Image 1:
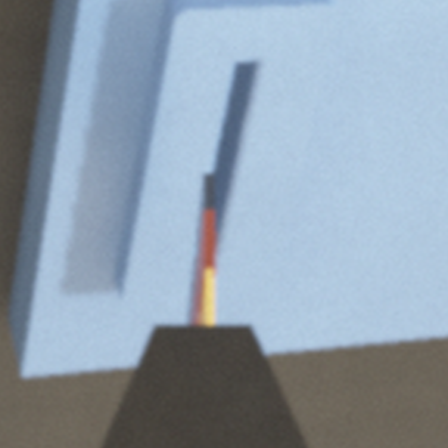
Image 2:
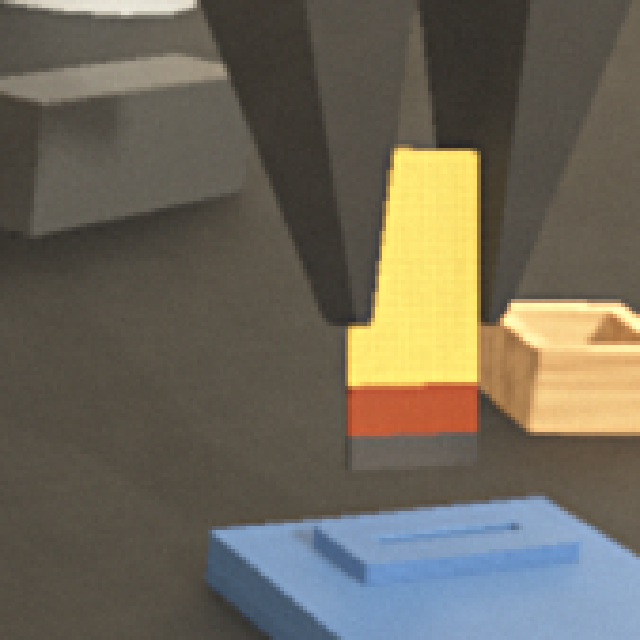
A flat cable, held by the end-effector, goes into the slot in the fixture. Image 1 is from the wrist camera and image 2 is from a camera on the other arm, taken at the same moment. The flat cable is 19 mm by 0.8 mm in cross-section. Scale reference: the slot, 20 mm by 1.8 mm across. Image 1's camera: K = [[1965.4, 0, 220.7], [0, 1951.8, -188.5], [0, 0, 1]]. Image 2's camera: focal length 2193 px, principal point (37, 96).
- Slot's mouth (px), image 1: (226, 163)
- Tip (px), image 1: (197, 270)
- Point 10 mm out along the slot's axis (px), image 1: (261, 257)
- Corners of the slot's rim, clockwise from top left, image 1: (235, 64), (259, 63), (216, 254), (194, 256)
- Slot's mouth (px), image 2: (448, 532)
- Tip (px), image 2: (412, 466)
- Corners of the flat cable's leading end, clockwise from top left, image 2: (346, 469), (472, 462), (476, 463), (350, 470)
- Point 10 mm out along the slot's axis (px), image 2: (458, 454)
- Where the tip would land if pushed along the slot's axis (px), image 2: (406, 523)
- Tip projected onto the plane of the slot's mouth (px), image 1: (173, 201)
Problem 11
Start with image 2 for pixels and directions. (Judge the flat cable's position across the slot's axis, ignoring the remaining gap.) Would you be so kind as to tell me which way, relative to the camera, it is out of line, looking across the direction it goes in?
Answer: Away from the camera
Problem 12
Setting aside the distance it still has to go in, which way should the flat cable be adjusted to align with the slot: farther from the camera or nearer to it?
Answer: Nearer
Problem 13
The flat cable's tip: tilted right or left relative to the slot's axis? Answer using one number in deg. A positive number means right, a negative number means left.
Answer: 7
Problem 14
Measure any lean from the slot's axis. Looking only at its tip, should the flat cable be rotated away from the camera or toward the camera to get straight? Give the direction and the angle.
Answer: Away from the camera, 13°
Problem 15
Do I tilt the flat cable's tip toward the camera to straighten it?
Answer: No.
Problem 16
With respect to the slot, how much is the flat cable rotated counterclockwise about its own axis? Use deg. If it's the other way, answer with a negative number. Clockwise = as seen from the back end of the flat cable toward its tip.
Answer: 4
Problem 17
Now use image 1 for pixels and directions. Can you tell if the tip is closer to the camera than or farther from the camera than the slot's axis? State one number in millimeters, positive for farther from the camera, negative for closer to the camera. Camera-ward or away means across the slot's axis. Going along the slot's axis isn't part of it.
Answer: 2.0
